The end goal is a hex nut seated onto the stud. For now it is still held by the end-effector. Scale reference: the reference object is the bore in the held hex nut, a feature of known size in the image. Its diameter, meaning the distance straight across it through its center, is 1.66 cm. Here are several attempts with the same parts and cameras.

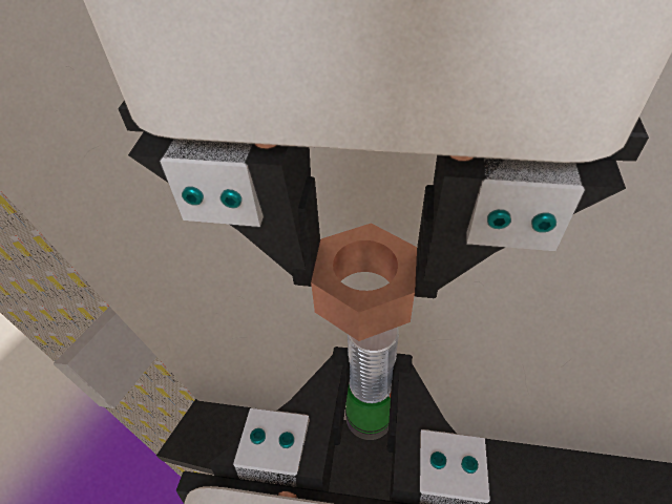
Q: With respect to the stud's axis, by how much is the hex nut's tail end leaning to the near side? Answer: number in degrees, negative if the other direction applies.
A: 0
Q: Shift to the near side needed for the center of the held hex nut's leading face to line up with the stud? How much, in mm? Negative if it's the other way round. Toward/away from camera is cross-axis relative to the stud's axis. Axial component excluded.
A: 0.2
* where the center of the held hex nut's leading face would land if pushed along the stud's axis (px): [364, 328]

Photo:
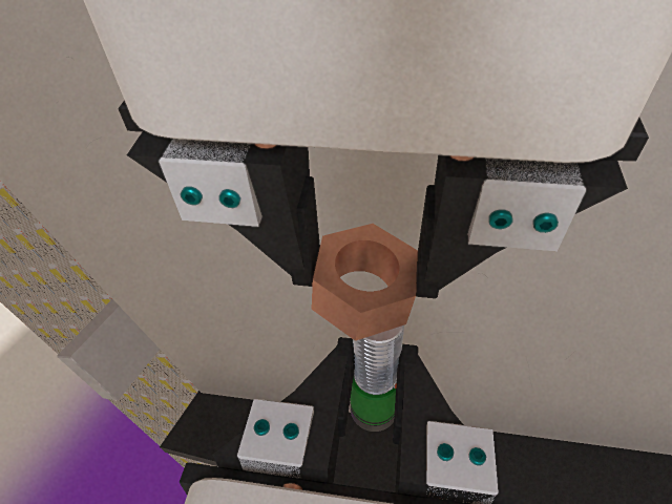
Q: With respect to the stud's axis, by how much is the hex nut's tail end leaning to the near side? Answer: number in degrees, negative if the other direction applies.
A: 0
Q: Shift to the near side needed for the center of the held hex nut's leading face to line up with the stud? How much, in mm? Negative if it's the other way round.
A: -0.5
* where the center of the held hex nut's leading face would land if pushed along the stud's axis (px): [361, 320]

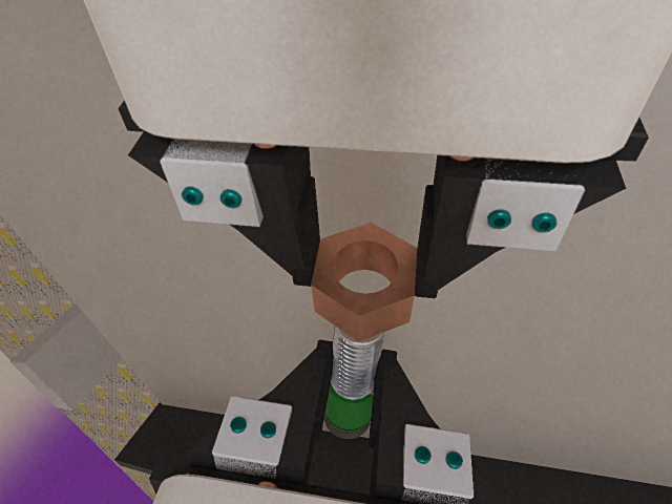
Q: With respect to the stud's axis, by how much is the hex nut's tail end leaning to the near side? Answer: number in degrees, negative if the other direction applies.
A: 6
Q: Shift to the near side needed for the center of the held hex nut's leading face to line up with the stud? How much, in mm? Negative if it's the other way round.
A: -0.1
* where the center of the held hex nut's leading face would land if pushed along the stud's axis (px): [360, 322]

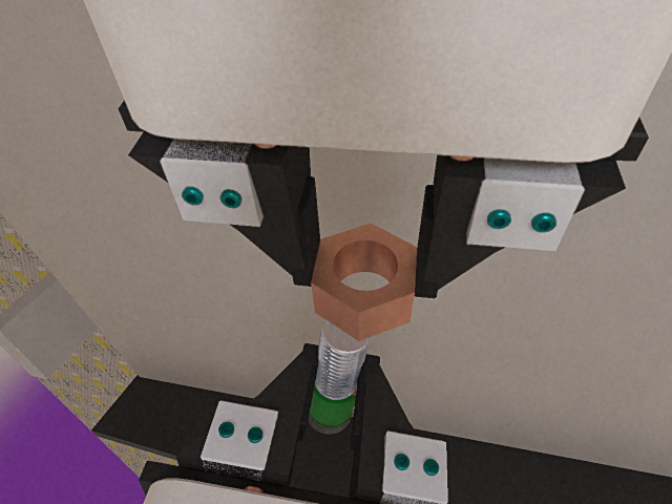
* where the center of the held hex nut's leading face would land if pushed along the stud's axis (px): [355, 331]

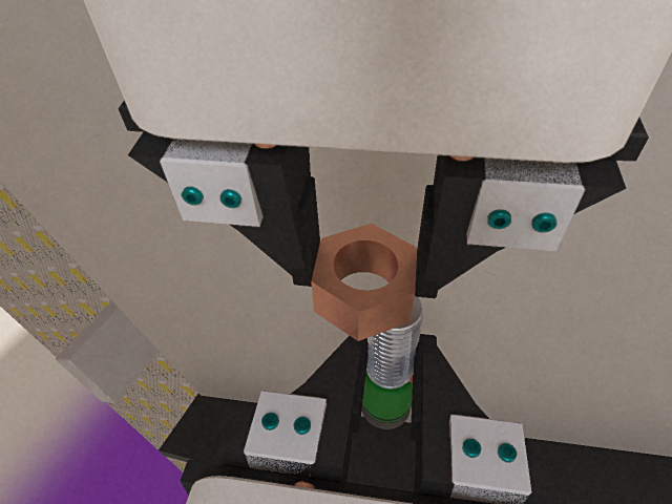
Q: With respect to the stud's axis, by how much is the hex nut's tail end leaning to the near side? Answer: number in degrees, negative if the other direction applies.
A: -1
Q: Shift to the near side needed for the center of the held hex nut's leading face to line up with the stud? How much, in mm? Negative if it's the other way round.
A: 1.5
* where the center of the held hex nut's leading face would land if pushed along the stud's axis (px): [364, 299]

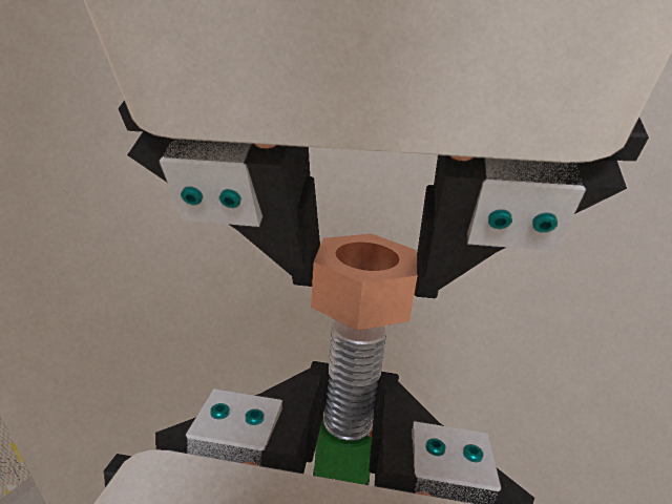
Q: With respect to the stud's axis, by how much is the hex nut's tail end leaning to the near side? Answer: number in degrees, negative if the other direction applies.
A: 0
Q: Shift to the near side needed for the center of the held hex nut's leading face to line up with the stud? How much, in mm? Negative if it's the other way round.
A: -0.1
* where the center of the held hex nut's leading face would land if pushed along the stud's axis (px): [358, 326]
